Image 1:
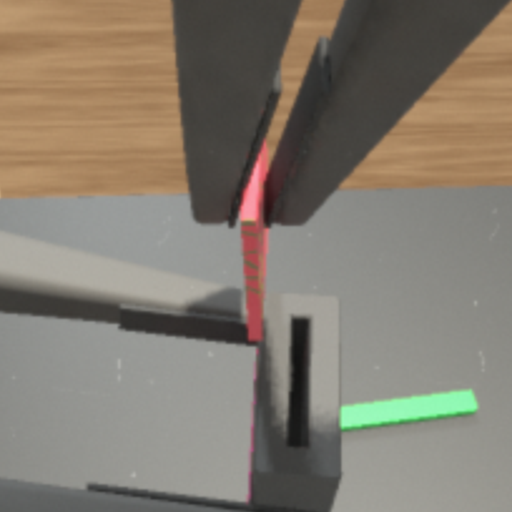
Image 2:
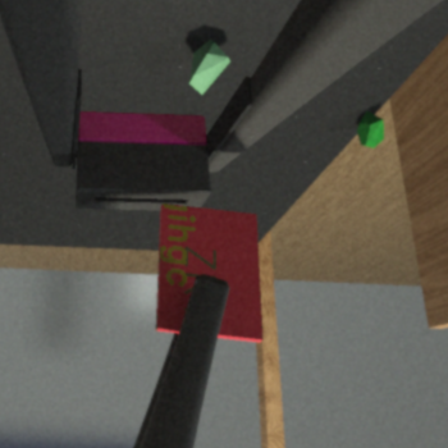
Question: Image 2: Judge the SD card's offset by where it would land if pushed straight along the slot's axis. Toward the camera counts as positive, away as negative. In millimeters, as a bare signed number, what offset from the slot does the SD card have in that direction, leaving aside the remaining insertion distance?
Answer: 3.6
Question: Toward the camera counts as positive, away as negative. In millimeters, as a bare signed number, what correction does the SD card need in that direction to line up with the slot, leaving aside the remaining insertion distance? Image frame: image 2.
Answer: -3.6
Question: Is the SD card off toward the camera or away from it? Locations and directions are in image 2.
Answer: toward
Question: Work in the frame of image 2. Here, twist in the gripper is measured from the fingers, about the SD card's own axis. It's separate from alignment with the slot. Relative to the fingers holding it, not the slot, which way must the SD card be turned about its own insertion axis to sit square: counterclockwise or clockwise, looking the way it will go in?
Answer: Counterclockwise
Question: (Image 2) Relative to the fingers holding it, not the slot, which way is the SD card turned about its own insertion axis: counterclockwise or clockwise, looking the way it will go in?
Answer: Clockwise
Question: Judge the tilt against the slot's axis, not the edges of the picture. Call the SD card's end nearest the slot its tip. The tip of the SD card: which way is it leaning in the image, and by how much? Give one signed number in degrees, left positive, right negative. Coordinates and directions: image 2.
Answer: -4°
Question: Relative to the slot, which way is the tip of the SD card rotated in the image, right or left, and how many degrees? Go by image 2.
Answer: Right, 4 degrees
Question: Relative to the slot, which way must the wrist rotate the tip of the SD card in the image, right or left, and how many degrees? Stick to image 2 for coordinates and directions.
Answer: Left, 4 degrees
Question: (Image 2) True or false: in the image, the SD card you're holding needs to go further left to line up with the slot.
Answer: True
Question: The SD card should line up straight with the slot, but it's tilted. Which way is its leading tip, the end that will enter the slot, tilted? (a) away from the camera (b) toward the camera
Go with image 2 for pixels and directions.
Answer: a
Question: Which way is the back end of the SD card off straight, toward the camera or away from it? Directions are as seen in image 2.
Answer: Toward the camera, by 6°.
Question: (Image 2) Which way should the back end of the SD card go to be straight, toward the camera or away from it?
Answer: Away from the camera, by 6°.
